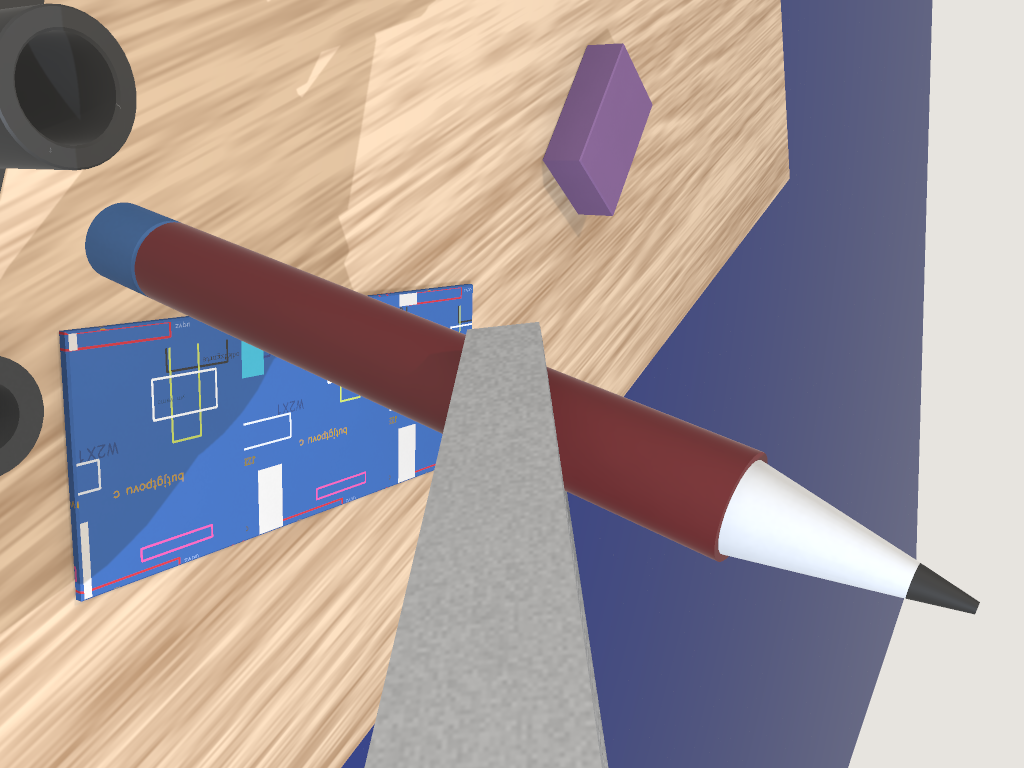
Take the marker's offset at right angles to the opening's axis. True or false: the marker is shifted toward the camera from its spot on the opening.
False
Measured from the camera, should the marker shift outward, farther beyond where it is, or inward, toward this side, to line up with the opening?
Inward
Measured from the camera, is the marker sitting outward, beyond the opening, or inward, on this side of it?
Outward
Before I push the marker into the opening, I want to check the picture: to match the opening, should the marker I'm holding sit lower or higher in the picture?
higher
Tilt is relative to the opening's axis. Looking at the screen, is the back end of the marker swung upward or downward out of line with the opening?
downward
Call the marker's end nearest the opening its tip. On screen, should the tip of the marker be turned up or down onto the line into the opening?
down
